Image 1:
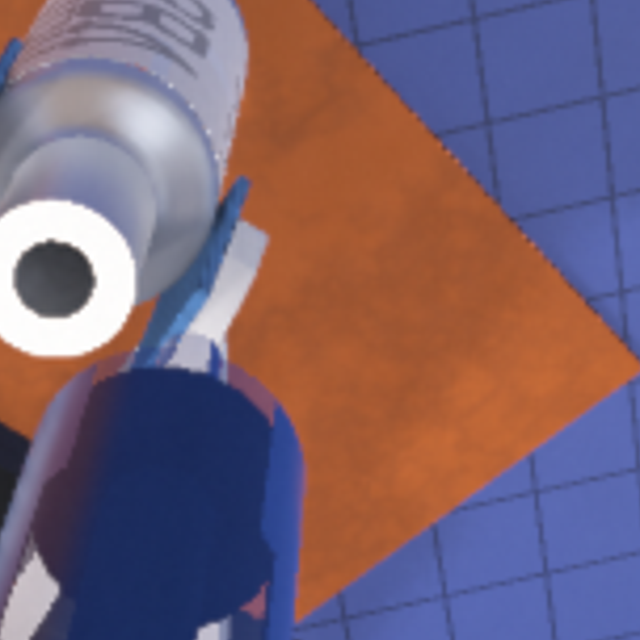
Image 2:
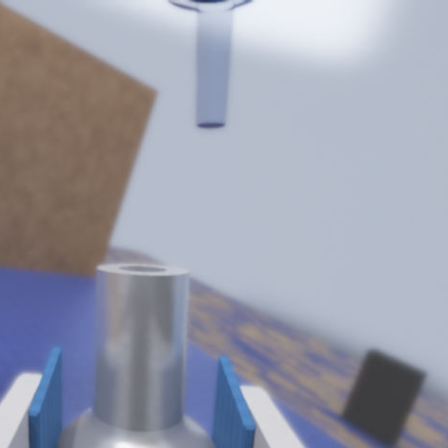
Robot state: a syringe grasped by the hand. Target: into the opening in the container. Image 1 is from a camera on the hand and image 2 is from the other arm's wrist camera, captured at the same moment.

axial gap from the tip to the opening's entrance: 23 mm
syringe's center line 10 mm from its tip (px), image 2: (213, 63)
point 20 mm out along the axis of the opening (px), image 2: (147, 132)
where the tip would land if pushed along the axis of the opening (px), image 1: (210, 268)
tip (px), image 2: (210, 125)
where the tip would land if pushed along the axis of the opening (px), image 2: (205, 265)
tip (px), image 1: (190, 361)
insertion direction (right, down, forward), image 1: [0.11, -0.40, 0.91]
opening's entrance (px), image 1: (54, 279)
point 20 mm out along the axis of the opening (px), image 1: (23, 360)
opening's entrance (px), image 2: (142, 268)

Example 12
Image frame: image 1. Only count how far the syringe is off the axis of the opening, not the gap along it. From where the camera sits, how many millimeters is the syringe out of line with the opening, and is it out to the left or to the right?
12 mm, to the right

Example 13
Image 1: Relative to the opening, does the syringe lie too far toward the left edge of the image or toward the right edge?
It lies too far toward the right edge.

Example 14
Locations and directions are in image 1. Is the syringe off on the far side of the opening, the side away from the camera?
No

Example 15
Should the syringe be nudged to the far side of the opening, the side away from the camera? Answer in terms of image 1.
Yes
